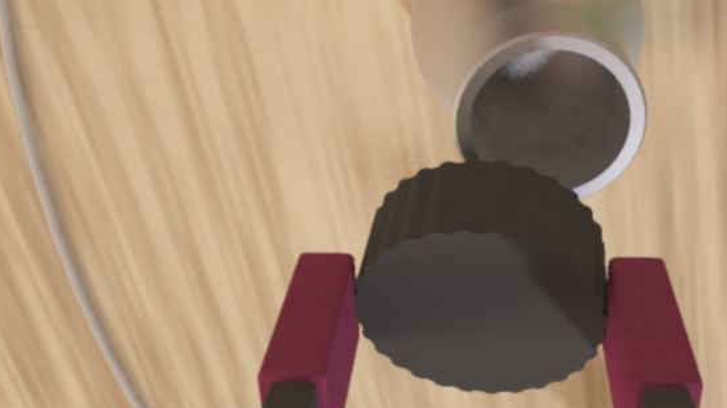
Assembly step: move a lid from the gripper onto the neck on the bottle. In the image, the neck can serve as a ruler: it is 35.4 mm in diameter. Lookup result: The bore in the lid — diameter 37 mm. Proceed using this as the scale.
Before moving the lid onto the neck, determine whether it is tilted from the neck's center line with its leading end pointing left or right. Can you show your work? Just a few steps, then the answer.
Leading end at [487, 245]
10 mm back along its center line: [481, 290]
If it were straight, that would be at [489, 281]
The difference has a component of 9.2 px left
At about 5.84 px/mm, that's 9.2 / 5.84 = 1.6 mm
Its rear end leans asin(1.6 / 10) = 9° that way, so its leading end points right
Answer: right
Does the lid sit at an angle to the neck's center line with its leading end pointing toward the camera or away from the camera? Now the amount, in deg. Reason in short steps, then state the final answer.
Leading end at [487, 245]
10 mm back along its center line: [481, 290]
If it were straight, that would be at [489, 281]
The difference has a component of 9.0 px away from the camera
At about 4.73 px/mm, that's 9.0 / 4.73 = 1.9 mm
Its rear end leans asin(1.9 / 10) = 11° that way, so its leading end points toward the camera
Answer: toward, 11°
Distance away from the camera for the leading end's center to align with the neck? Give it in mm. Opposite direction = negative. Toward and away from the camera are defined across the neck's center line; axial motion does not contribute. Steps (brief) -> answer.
Leading end at [487, 245], neck at [550, 124]
Gap along the axis ≈ 6.5 mm
Pushed straight on, it lands at [485, 224]
Its miss has a component of 91.0 px away from the camera
Scale that way ≈ 4.67 px/mm
Offset = 91.0 / 4.67 = 19.5 mm
Answer: -19.5
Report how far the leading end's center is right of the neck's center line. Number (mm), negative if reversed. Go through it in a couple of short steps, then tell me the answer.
Leading end at [487, 245], neck at [550, 124]
Gap along the axis ≈ 6.5 mm
Pushed straight on, it lands at [485, 224]
Its miss has a component of 77.8 px left
Scale that way ≈ 5.43 px/mm
Offset = 77.8 / 5.43 = 14.3 mm
Answer: -14.3
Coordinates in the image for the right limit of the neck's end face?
[644, 111]
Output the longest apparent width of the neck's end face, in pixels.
189 px
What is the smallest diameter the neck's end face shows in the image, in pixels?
166 px
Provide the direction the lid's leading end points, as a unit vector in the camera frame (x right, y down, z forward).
[0.10, -0.58, 0.81]
